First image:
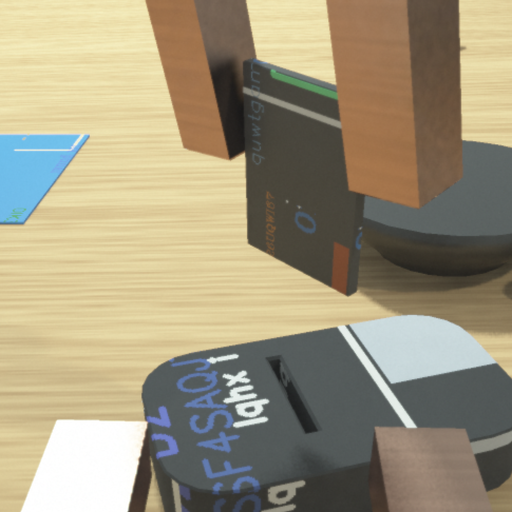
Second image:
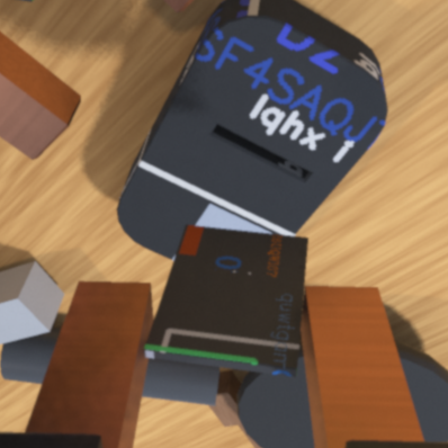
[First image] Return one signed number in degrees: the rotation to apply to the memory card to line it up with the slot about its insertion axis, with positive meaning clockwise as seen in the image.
28

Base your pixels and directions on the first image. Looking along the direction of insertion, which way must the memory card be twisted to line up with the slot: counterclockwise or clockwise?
clockwise

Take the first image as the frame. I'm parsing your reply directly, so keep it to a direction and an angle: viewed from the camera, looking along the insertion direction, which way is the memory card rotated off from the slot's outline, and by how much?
counterclockwise 28°

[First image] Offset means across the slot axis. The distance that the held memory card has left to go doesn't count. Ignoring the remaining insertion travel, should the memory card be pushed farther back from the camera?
Yes.

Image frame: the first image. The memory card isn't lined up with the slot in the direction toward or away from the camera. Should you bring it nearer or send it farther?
Farther

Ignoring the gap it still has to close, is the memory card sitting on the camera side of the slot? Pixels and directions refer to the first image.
Yes

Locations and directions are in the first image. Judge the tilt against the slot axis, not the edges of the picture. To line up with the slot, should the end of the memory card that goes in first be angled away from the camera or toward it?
toward

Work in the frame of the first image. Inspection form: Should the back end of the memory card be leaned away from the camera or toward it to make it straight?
The back end should be leaned 4° away from the camera.

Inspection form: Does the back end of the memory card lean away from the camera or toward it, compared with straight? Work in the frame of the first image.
The back end leans 4° toward the camera.

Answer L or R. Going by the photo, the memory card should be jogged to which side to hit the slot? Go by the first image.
L

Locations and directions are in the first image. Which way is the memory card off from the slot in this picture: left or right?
right

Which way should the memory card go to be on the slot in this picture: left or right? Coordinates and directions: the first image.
left
